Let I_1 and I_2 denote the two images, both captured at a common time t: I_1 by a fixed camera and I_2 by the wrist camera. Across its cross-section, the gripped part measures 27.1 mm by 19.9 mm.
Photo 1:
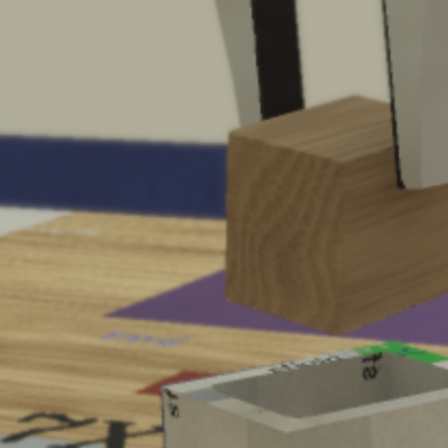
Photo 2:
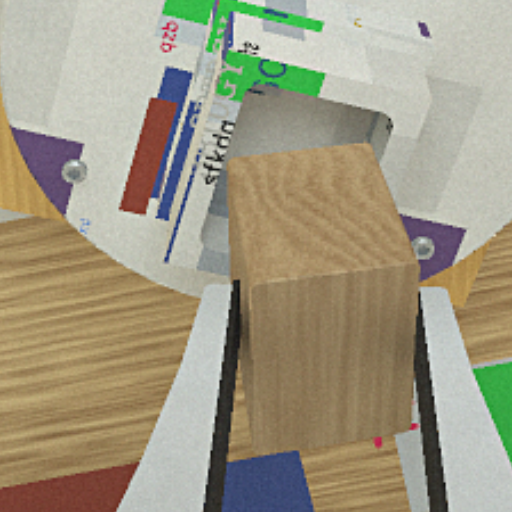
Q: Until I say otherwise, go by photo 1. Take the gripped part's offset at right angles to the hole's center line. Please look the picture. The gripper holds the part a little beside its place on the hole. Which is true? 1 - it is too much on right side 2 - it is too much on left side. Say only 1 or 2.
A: 1
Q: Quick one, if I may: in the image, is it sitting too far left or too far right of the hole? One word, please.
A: right
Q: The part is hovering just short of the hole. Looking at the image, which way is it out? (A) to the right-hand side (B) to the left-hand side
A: A
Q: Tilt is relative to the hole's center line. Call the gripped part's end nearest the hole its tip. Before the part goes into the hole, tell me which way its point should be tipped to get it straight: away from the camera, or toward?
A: Toward
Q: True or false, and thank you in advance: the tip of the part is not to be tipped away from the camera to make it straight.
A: True
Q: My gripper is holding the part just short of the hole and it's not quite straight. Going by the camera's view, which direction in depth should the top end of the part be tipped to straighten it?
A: Away from the camera
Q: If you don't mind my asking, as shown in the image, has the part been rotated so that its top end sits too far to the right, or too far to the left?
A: Its top end sits 4° too far to the right.
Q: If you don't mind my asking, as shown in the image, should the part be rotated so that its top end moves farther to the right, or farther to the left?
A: Its top end should move 4° farther to the left.
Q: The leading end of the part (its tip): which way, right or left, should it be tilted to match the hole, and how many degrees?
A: Right, 4°
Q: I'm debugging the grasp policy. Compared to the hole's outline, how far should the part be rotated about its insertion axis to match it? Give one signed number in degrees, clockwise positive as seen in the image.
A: 17°
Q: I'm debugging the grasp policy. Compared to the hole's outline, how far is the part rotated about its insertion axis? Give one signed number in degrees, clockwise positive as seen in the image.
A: -17°
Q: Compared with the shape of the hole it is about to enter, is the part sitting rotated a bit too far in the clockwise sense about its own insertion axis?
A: No
